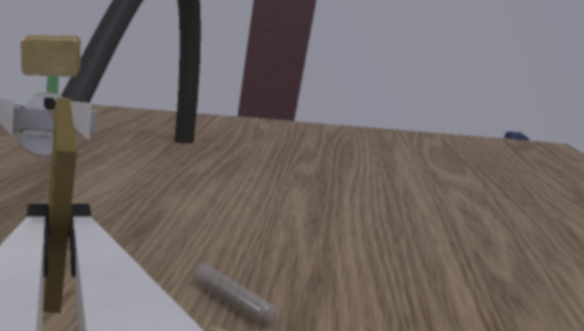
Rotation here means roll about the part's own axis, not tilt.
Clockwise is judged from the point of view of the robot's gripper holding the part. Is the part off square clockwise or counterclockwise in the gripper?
Clockwise
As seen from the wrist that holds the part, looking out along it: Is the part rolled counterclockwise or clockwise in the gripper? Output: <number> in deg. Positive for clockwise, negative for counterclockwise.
5
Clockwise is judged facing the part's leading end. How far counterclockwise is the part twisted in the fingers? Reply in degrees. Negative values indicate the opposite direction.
5
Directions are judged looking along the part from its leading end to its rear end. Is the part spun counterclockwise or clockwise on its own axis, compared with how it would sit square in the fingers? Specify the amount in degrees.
Counterclockwise, 5°
